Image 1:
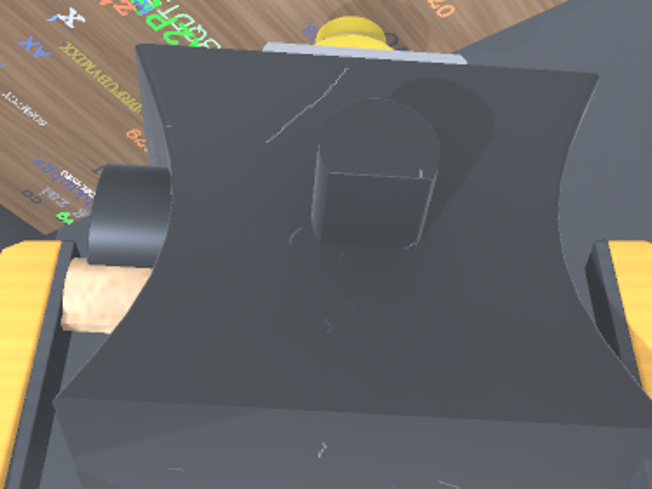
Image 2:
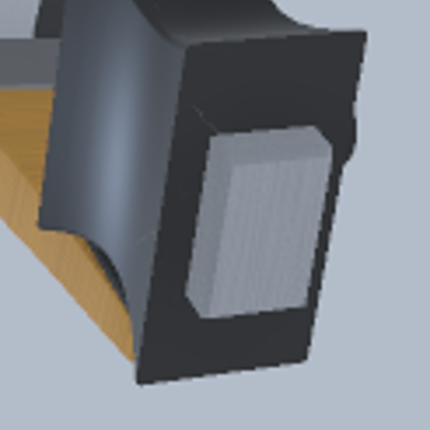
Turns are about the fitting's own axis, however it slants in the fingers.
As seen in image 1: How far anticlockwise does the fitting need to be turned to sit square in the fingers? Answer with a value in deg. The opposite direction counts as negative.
4
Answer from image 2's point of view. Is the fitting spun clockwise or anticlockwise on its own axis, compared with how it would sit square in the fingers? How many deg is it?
anticlockwise, 4°
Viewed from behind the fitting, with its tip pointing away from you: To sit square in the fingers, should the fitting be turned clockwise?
no
